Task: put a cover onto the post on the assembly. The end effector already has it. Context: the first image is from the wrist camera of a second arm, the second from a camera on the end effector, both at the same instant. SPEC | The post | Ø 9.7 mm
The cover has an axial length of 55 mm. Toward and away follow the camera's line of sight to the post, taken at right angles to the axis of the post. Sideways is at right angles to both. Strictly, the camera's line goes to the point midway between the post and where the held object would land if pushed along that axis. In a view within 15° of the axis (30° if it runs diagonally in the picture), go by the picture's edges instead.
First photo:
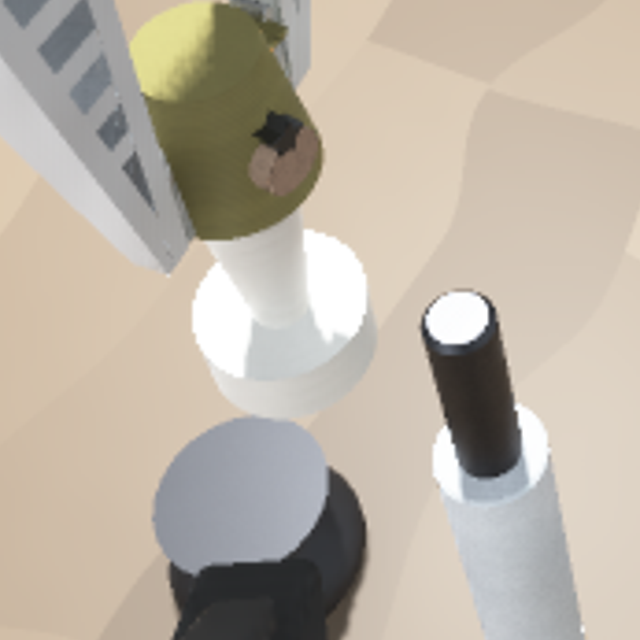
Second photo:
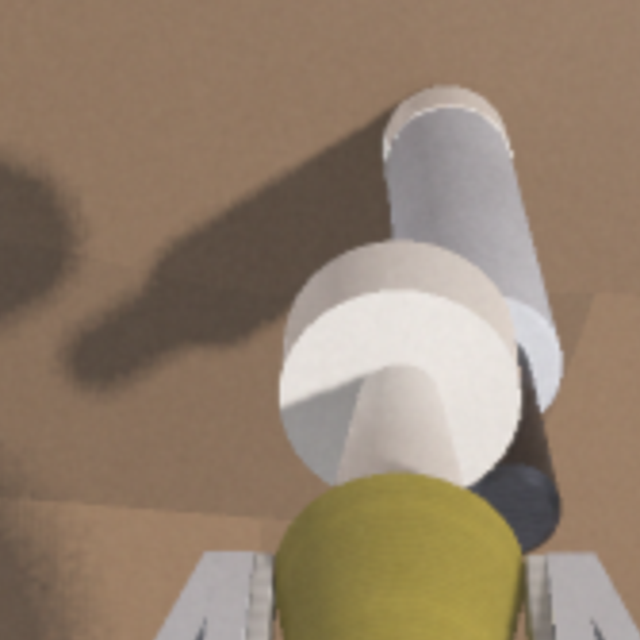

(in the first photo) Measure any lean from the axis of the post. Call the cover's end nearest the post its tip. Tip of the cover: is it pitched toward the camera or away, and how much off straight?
Away, 5°

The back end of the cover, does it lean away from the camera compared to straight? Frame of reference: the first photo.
No

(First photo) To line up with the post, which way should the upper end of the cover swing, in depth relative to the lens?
Away from the lens

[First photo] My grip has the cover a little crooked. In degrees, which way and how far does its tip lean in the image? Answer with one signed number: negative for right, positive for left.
2°

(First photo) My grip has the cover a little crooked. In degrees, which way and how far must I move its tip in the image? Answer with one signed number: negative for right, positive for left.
-2°

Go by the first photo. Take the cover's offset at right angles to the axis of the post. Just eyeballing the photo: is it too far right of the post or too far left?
It's too far left.
